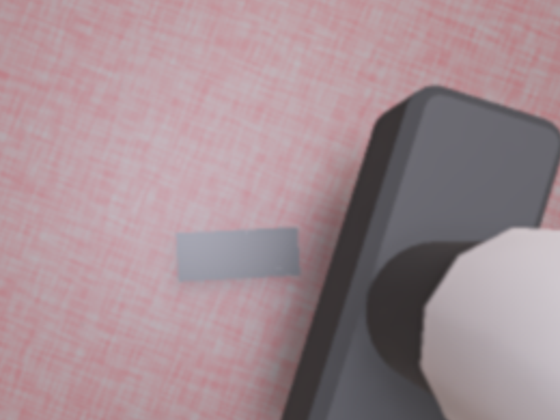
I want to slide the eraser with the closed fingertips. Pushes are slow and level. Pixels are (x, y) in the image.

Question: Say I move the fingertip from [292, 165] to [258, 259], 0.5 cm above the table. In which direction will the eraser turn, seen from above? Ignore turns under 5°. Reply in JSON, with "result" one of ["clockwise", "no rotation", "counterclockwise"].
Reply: {"result": "clockwise"}
